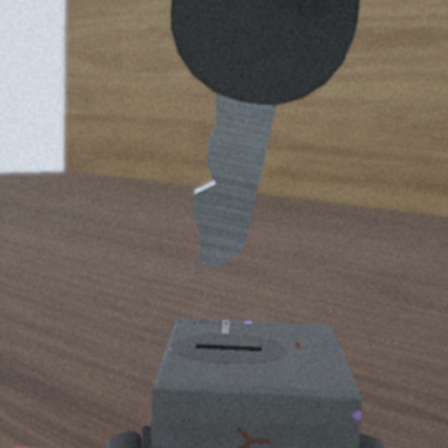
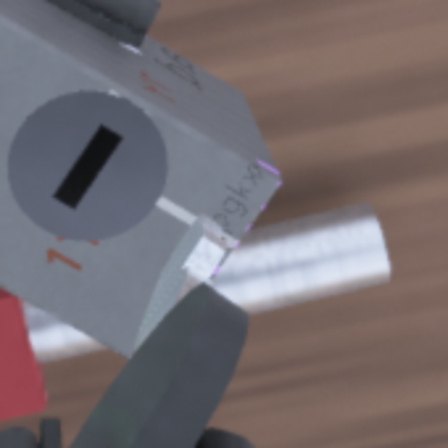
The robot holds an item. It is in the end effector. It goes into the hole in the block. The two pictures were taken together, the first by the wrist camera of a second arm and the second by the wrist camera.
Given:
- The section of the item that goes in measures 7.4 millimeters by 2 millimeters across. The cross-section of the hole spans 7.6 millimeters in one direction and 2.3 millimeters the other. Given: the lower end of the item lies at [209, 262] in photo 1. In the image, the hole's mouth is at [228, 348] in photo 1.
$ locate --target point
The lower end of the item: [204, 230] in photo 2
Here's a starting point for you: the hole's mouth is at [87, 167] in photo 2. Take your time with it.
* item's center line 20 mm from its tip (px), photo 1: [243, 103]
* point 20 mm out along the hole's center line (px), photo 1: [235, 173]
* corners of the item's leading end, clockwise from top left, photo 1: [201, 257], [218, 261], [217, 266], [200, 263]
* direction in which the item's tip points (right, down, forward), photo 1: [-0.19, 0.92, 0.36]
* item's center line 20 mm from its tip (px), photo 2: [161, 353]
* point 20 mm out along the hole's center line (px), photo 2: [104, 268]
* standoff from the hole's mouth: 8.5 mm
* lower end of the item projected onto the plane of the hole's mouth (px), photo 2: [191, 189]
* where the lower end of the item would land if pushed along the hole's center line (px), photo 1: [207, 329]

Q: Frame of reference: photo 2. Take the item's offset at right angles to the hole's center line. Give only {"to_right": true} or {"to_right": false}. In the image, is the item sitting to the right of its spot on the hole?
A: {"to_right": true}

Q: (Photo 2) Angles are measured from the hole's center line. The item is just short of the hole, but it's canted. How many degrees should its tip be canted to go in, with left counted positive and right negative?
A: +15°

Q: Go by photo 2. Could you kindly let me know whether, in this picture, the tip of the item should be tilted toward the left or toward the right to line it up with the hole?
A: The tip should be tilted toward the left.

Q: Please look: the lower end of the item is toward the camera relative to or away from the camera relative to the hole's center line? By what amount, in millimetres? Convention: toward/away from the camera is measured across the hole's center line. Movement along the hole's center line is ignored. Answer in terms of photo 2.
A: away, 4.1 mm
